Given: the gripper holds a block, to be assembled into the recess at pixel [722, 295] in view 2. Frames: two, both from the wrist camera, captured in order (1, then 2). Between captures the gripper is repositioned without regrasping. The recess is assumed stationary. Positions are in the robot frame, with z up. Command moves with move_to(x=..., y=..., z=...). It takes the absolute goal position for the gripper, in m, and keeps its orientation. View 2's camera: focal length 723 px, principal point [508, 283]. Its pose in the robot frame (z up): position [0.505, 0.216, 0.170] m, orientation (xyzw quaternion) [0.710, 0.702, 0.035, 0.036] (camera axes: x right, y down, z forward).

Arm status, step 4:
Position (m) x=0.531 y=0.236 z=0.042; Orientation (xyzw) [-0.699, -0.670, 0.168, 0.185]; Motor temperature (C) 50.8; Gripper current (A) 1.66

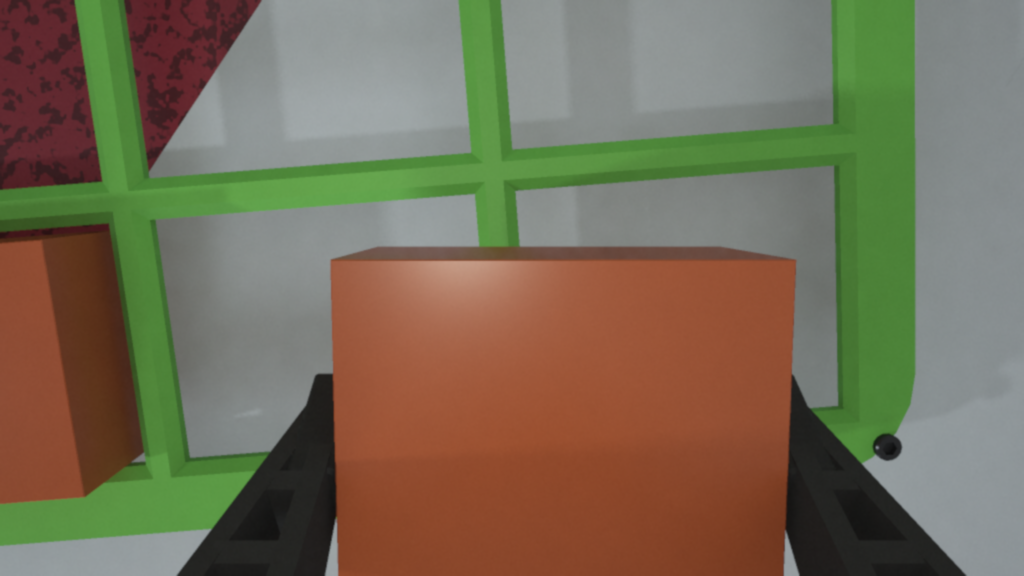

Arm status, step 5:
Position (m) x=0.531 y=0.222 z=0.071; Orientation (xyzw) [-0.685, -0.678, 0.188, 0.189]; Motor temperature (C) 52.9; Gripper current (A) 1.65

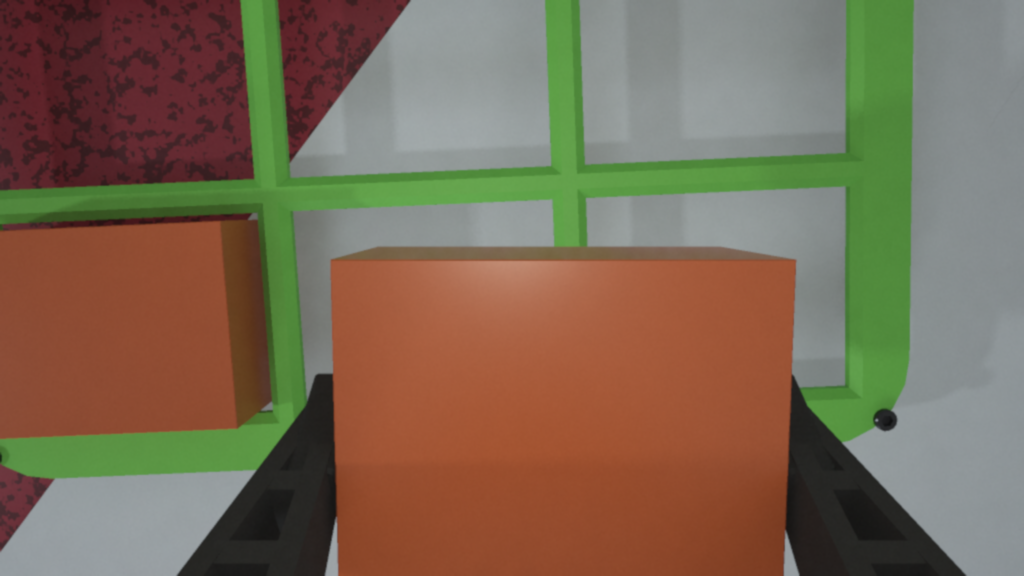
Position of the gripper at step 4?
x=0.531 y=0.236 z=0.042
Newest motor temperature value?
52.9 C
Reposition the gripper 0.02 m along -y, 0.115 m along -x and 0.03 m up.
move_to(x=0.416, y=0.202, z=0.101)
